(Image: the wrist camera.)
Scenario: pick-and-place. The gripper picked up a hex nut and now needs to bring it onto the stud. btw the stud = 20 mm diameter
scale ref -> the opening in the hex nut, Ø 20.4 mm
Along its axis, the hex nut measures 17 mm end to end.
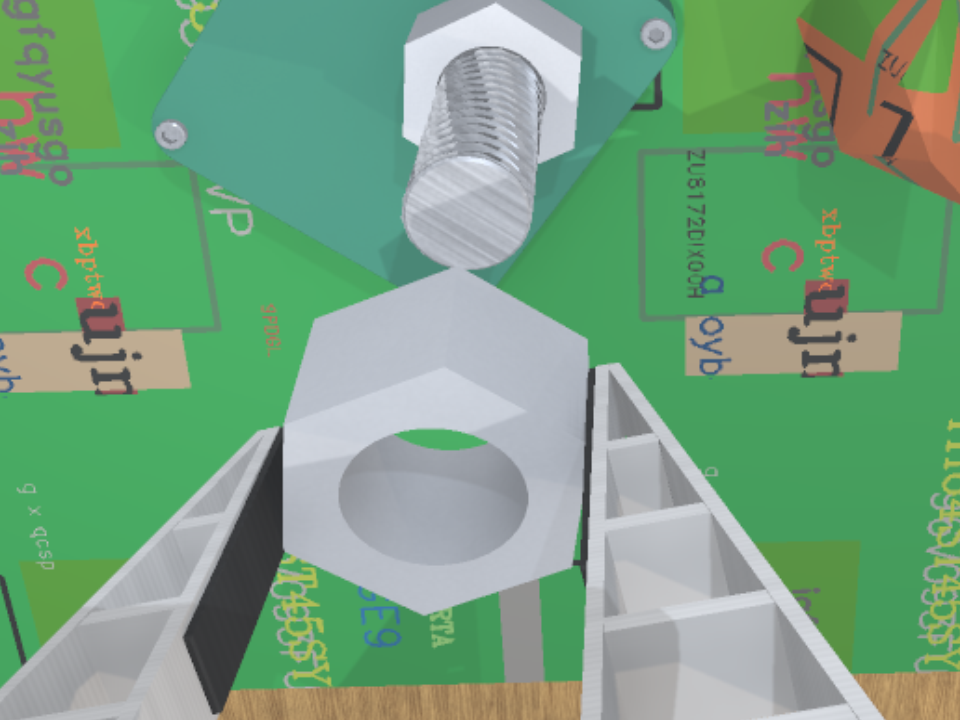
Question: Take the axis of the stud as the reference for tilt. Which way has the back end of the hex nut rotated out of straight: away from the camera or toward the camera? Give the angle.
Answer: Away from the camera, 5°
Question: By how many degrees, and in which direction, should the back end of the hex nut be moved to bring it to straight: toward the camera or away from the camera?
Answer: 5°, toward the camera
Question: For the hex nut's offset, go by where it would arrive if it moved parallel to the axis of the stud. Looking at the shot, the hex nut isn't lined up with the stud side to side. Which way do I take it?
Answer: Left
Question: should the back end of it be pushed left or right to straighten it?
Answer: left
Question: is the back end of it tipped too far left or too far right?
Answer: right
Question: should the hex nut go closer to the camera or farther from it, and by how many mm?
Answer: closer to the camera, 4 mm
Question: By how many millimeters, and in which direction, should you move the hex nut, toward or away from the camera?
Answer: 4 mm toward the camera
